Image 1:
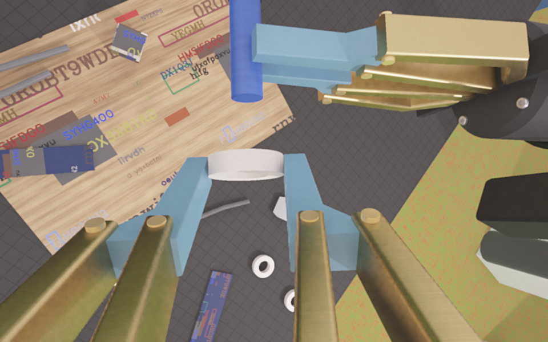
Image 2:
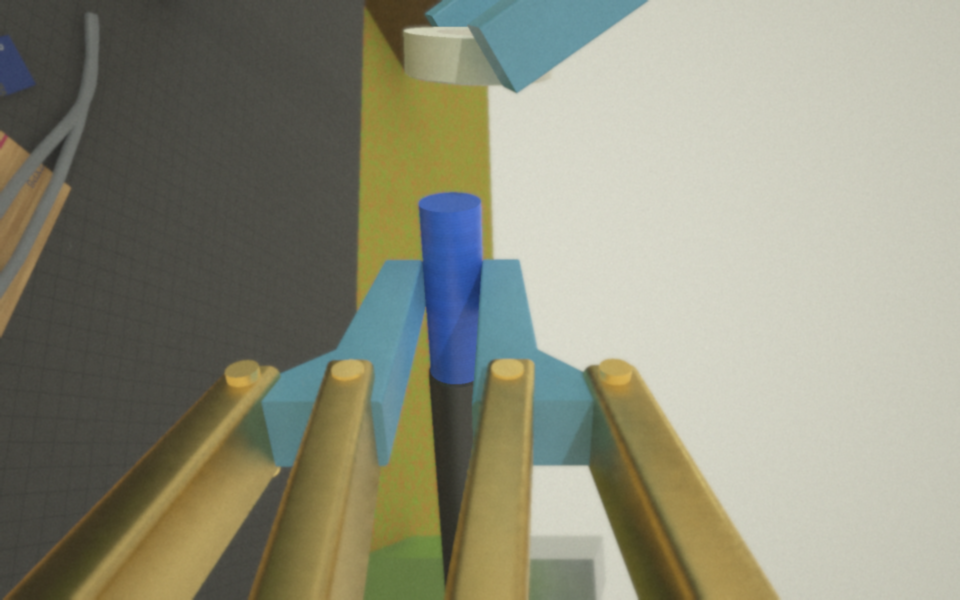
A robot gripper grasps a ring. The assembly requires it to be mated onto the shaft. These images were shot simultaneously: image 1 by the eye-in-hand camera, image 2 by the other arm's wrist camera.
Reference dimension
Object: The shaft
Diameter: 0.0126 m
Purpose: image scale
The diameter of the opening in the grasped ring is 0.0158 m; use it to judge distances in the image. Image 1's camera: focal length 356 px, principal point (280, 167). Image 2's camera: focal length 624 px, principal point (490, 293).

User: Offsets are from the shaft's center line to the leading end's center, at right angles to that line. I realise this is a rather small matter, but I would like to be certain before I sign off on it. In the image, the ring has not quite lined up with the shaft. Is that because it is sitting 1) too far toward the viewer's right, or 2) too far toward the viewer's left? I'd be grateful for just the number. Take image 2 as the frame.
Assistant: 1

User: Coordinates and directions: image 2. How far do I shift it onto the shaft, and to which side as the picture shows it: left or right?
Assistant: 6.5 mm to the left

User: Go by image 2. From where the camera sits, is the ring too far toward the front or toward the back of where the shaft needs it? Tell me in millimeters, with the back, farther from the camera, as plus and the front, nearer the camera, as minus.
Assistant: +1.9 mm

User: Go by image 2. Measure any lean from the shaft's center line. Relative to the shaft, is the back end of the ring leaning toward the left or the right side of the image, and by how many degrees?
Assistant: Toward the right side, 2.8 degrees

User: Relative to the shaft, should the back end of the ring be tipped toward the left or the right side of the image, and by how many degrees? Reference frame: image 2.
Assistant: Toward the left side, 2.8 degrees

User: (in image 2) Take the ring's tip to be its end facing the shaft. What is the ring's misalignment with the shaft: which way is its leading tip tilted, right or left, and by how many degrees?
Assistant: Left, 2.8 degrees
